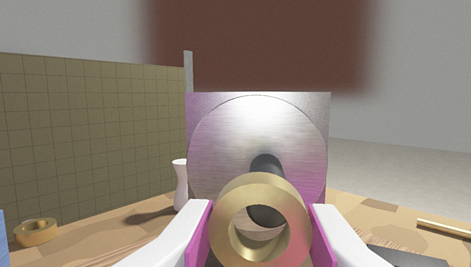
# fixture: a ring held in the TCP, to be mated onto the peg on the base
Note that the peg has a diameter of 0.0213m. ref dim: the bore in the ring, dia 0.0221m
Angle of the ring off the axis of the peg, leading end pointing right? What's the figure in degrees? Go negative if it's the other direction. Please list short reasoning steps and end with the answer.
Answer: Leading end at (259,215)
10 mm back along its center line: (259,228)
If it were straight, that would be at (259,228)
The difference has a component of 0.3 px left
At about 2.71 px/mm, that's 0.3 / 2.71 = 0.1 mm
Its rear end leans asin(0.1 / 10) = 1° that way, so its leading end points right
So: +1
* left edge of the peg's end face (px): (250,208)
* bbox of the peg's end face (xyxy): [250, 189, 289, 226]
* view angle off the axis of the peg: 24°
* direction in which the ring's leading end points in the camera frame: [0.10, -0.15, 0.98]
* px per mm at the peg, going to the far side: 2.2
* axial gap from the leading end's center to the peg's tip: 8.7 mm
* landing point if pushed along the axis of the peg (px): (259,206)
